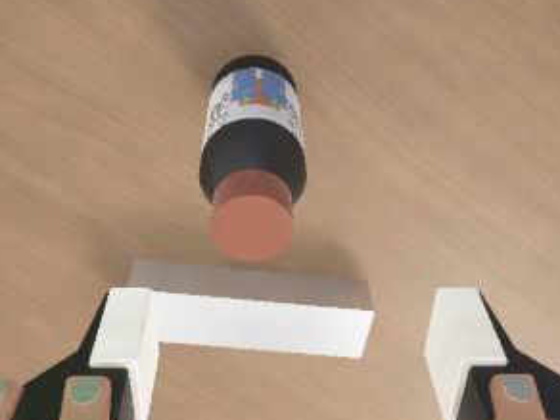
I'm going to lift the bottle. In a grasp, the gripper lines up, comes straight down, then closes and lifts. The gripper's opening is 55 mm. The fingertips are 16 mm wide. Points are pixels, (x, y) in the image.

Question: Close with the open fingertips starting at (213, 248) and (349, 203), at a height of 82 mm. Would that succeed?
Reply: No
